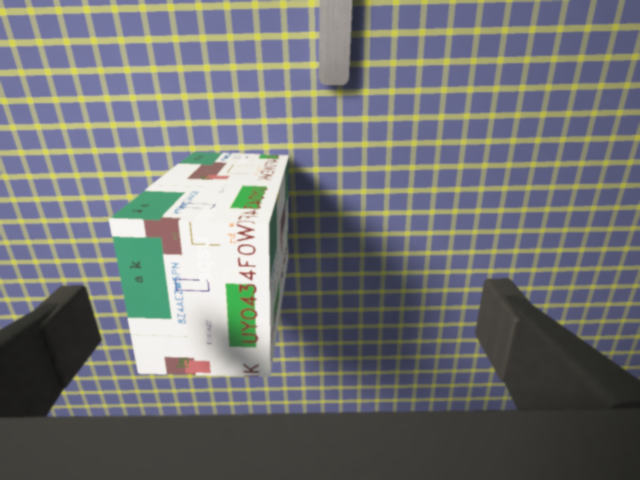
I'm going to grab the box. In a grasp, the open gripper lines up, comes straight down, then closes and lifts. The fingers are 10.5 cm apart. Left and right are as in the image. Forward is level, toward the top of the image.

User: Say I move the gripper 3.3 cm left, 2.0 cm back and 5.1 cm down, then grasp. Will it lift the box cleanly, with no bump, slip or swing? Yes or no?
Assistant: Yes
